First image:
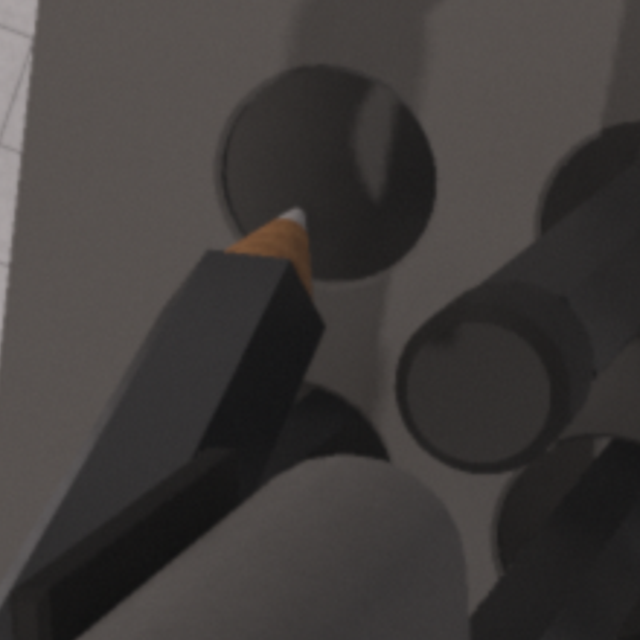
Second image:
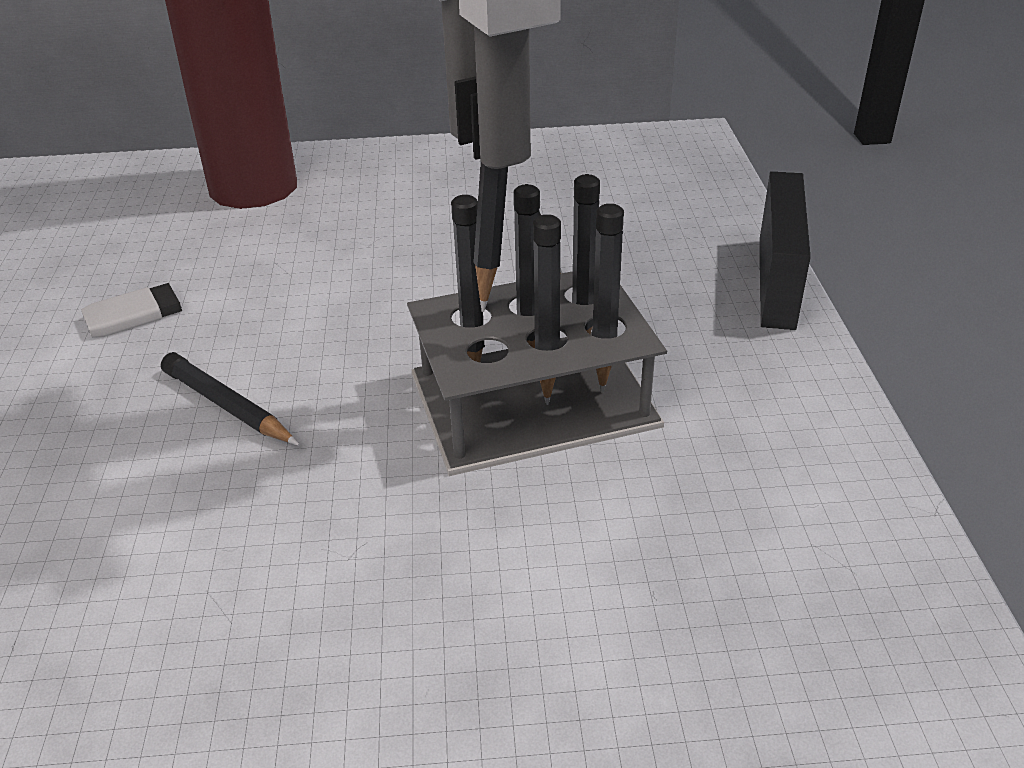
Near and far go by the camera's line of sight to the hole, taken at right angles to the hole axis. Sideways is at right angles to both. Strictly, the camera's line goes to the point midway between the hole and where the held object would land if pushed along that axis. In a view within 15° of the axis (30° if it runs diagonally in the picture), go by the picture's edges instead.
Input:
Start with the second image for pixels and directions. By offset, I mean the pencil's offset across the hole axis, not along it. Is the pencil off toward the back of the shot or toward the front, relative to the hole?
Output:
Toward the back

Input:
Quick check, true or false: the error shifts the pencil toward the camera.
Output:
False

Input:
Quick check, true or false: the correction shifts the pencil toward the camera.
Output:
True

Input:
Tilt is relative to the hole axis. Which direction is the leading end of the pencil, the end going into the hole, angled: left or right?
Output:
left

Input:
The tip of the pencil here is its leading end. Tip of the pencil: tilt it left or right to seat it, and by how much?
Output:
Right by 7°

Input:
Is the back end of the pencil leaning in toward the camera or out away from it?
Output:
away

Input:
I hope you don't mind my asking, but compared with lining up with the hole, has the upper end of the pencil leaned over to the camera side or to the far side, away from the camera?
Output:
Far side

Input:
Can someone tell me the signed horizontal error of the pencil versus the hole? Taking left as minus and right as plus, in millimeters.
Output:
-1.1 mm

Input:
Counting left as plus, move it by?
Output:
-1.1 mm
